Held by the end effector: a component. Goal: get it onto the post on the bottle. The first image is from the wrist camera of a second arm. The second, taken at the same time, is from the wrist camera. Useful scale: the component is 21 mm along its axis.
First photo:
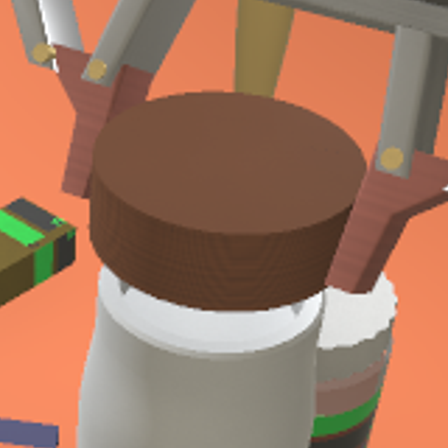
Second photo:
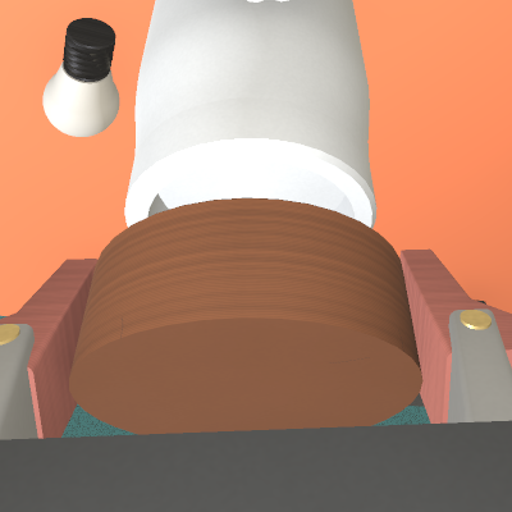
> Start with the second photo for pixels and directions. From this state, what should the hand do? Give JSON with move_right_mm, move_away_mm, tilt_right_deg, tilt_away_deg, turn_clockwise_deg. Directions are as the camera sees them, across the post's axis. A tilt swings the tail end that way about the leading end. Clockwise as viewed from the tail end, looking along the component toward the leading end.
{"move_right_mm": 0.0, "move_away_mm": 0.0, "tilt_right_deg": 0, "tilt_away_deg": 0, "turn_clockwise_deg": 0}
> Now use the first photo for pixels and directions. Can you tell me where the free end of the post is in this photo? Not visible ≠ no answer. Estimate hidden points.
x=211, y=283
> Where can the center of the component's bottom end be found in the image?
x=218, y=233
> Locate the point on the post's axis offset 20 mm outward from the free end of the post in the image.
x=220, y=213
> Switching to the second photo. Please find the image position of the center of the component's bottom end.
x=251, y=288
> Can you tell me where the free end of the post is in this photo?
x=252, y=226
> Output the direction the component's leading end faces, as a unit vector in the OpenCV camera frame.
[-0.03, -0.72, 0.69]
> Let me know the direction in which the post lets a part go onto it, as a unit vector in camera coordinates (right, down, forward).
[-0.04, -0.72, 0.69]
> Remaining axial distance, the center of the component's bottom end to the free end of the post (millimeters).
14.5 mm
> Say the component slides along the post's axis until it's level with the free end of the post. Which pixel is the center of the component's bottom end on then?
x=252, y=226
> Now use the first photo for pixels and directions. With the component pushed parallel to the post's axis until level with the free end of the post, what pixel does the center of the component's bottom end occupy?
x=211, y=283
